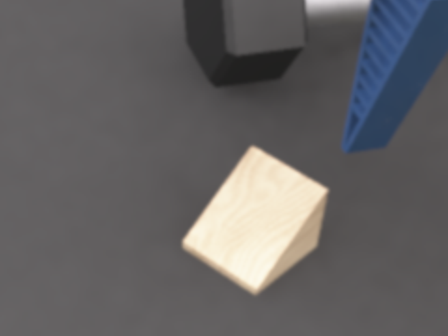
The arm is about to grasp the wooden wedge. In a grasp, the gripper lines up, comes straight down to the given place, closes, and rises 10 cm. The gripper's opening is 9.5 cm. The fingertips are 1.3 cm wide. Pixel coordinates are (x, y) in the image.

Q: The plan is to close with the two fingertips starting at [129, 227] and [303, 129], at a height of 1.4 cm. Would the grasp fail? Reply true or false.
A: true
